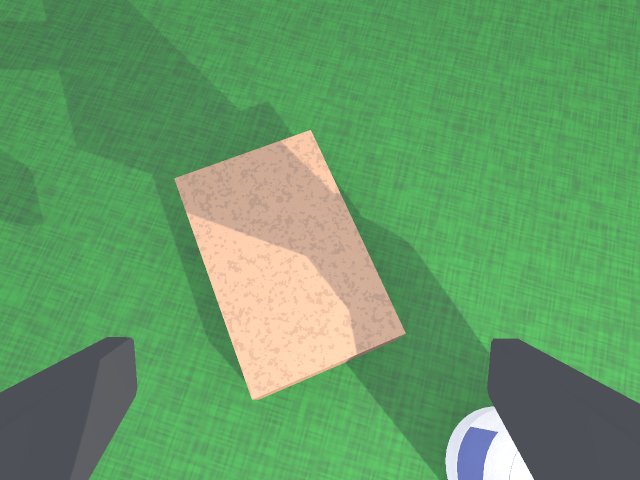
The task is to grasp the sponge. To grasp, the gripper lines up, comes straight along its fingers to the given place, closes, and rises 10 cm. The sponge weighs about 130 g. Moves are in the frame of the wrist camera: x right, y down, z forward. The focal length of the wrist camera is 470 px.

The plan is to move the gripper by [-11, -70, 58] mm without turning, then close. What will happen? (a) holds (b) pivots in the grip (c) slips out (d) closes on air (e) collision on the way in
d

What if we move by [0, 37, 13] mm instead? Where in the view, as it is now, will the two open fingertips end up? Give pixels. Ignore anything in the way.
[152, 475] and [474, 475]
